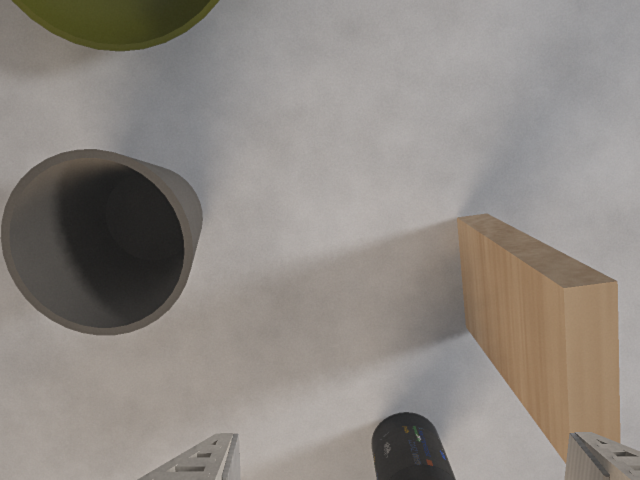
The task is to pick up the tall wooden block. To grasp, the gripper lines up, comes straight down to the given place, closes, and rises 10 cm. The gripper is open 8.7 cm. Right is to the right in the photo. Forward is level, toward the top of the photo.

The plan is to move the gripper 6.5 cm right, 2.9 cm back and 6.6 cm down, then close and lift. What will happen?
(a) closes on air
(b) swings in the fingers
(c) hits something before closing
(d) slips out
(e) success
e
